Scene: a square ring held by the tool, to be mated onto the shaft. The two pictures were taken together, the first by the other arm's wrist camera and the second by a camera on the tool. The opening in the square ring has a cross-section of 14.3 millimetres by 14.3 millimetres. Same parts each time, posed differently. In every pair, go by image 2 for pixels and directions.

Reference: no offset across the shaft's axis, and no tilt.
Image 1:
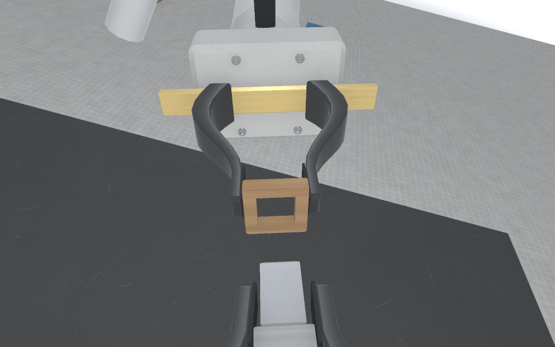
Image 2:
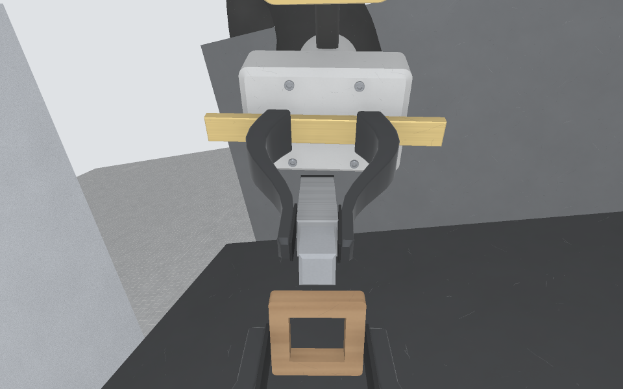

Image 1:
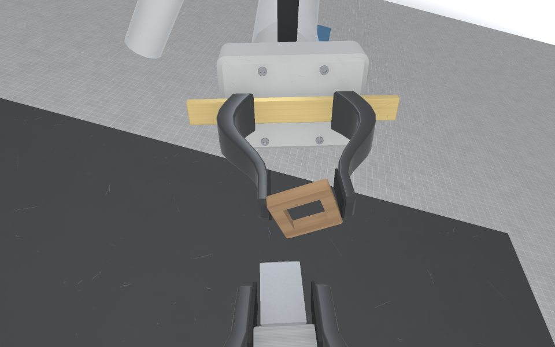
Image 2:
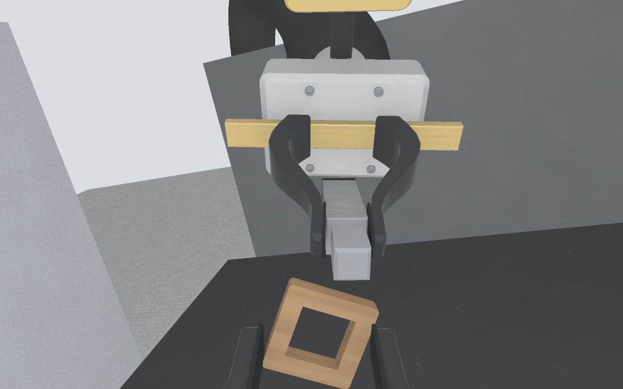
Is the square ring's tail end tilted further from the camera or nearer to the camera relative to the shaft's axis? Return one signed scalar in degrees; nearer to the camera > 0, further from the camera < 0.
7.7
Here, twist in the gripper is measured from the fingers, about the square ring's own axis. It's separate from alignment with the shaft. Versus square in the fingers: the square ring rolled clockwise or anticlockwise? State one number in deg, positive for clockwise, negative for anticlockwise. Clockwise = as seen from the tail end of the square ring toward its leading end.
19.1
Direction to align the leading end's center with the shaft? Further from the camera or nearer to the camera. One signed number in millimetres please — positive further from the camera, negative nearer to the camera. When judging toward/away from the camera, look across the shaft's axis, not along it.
-2.1
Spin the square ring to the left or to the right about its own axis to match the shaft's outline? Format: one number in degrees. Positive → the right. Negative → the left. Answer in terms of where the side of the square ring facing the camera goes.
-19.4

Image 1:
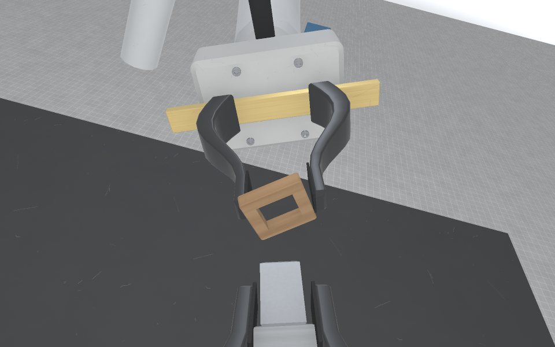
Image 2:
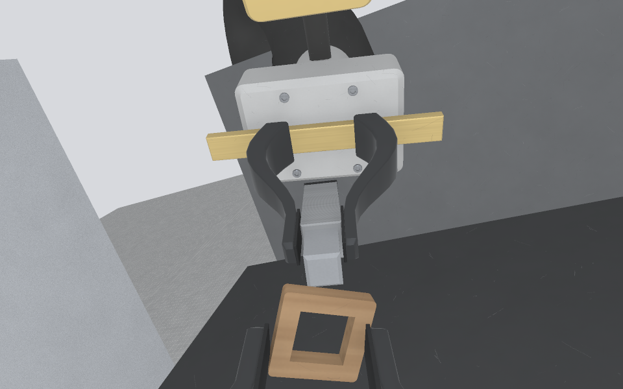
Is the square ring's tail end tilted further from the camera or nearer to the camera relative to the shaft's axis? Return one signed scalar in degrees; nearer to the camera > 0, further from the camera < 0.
5.2
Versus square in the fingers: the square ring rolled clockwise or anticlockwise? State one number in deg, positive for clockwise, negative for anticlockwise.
11.9
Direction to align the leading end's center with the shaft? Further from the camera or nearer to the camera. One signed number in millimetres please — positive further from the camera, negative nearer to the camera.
-1.2
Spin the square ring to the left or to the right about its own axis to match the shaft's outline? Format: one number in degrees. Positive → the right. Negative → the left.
-18.9

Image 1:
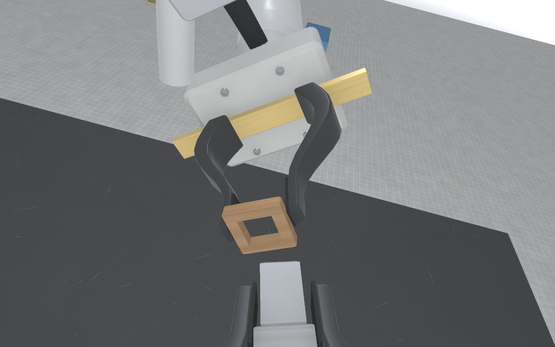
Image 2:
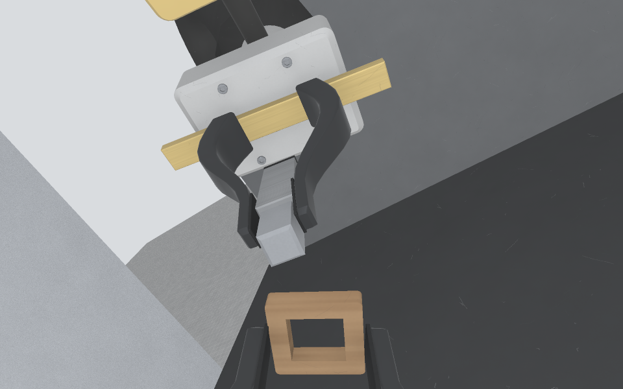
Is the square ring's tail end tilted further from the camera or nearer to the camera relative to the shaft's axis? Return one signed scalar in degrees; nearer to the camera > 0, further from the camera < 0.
-3.7
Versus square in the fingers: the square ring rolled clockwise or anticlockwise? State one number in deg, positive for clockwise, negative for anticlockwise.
-4.7
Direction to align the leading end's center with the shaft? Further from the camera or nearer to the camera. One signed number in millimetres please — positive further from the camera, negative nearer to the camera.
-8.5
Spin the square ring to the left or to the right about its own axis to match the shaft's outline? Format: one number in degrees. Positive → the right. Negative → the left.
-17.0
